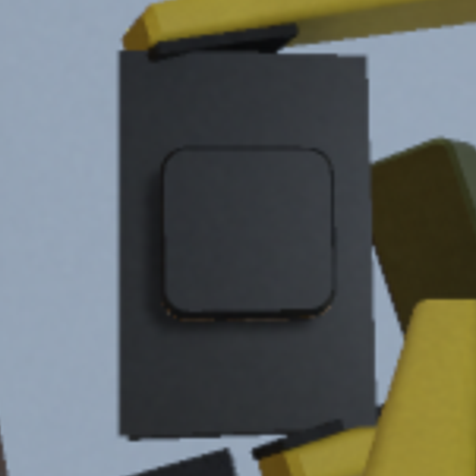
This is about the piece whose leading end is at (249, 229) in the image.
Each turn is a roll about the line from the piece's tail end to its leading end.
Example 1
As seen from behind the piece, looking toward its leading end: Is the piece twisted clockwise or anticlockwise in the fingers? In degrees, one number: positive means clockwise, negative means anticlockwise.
-17
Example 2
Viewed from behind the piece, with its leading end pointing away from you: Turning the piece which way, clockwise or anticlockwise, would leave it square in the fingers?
clockwise
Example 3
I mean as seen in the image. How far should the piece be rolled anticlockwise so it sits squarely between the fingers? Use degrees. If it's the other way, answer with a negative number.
17
